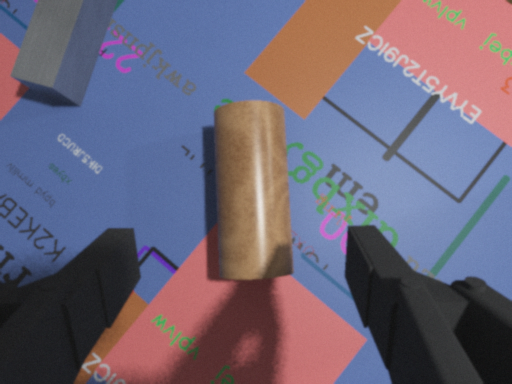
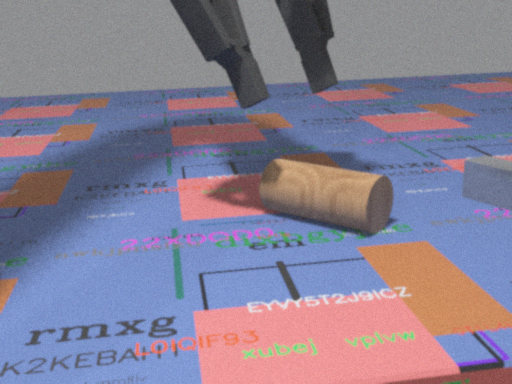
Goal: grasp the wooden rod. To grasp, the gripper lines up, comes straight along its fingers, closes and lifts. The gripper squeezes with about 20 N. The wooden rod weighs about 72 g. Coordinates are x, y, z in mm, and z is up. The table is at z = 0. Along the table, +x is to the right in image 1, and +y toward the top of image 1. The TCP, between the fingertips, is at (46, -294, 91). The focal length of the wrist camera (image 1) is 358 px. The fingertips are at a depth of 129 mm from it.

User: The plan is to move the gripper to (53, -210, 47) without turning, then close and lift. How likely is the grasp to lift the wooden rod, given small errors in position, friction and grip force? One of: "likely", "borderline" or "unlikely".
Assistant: unlikely

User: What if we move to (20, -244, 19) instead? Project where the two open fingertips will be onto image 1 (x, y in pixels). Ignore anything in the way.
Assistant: (141, 159) and (270, 157)

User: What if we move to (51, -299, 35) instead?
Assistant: (185, 257) and (332, 256)

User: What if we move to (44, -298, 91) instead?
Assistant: (131, 266) and (340, 264)

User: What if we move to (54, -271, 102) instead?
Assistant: (150, 186) and (373, 183)
